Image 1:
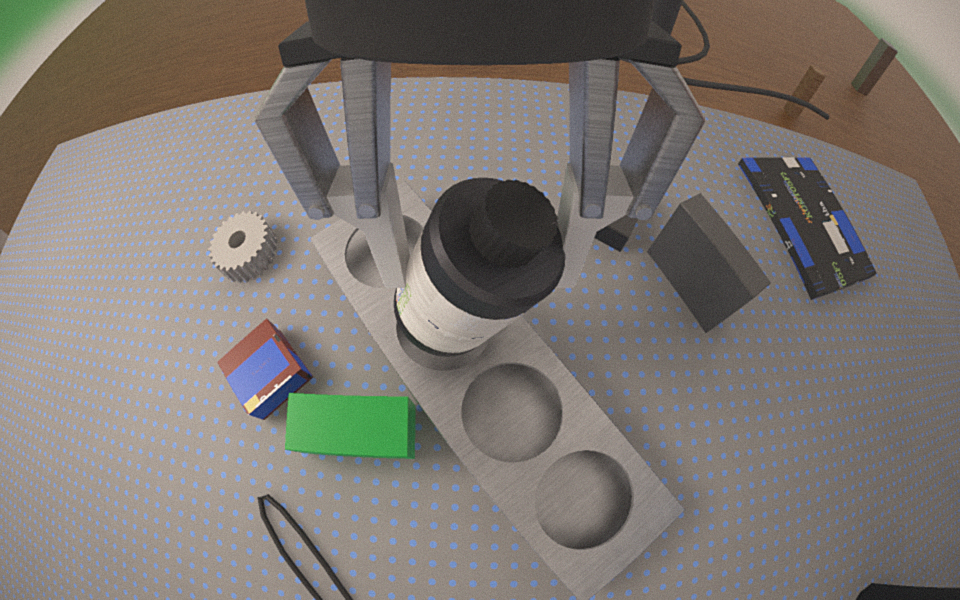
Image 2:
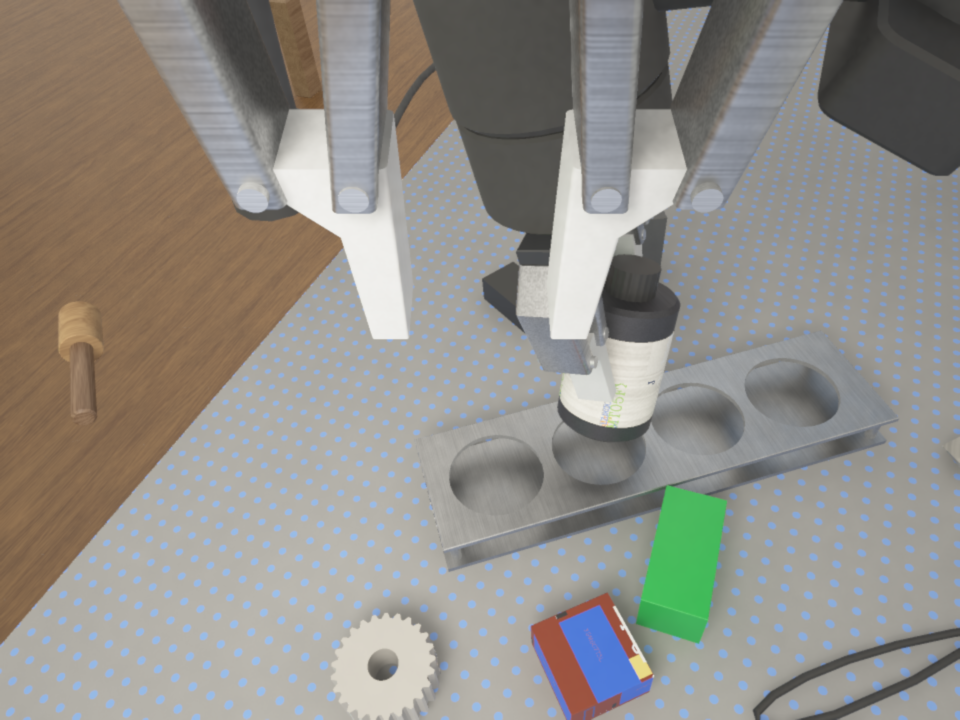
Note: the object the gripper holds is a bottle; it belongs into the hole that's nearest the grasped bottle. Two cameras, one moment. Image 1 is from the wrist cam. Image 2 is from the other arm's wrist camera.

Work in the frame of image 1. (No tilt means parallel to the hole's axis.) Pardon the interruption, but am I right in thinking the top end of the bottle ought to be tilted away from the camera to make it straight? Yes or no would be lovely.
Yes
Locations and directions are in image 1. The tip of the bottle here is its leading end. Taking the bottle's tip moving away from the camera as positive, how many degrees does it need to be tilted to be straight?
-6°
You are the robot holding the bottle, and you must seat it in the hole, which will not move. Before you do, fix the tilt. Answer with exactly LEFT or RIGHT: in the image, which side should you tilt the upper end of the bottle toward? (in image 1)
LEFT
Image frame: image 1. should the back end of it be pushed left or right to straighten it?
left
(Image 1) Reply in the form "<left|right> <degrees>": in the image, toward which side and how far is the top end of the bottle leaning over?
right 18
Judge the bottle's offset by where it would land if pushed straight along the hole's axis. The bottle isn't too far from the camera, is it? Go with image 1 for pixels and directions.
No, it isn't.
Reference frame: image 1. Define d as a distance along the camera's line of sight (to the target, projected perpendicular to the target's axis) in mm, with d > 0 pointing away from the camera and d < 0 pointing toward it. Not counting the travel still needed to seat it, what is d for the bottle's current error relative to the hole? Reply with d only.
-1
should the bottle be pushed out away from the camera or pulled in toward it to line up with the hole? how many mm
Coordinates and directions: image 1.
pushed out away from the camera, 1 mm
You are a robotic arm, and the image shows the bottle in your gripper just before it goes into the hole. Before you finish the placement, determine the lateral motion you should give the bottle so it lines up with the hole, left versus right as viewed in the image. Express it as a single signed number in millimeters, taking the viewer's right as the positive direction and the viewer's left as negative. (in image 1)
-1 mm
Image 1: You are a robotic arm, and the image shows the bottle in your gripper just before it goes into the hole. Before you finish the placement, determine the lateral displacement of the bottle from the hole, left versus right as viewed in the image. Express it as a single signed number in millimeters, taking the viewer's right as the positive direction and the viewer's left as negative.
+1 mm
